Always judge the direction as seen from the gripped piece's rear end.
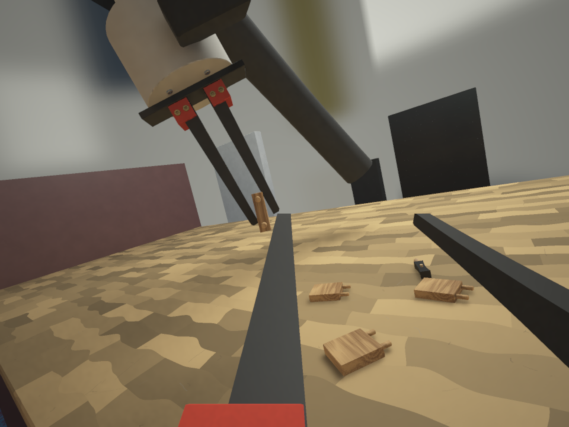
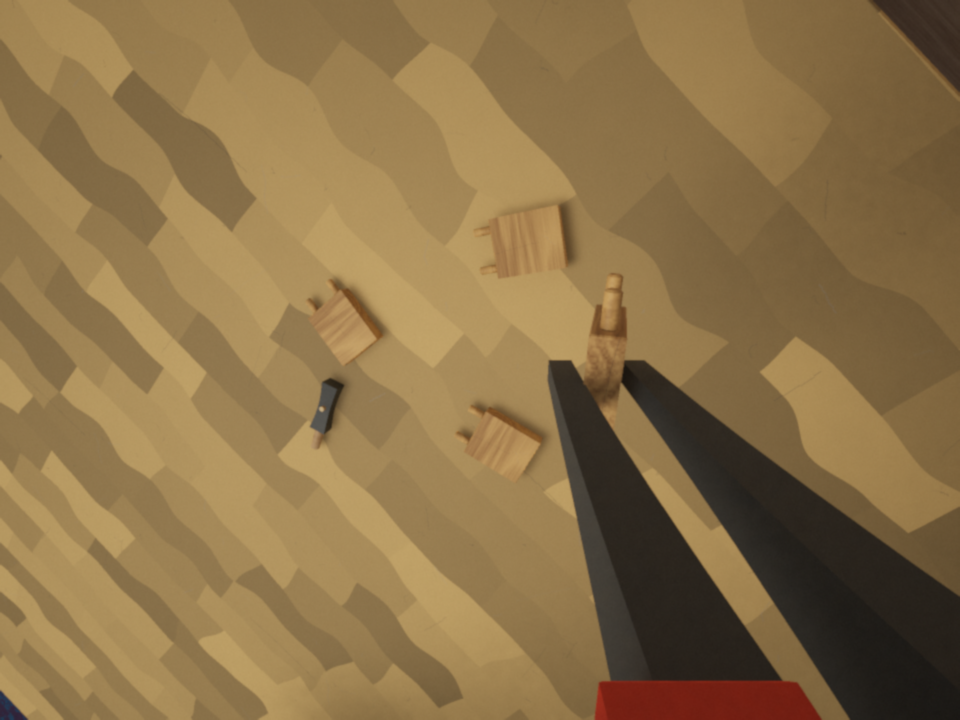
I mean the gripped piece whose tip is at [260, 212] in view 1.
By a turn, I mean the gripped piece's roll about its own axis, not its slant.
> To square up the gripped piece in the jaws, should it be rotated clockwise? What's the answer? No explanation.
yes
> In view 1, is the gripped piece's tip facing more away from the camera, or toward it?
toward
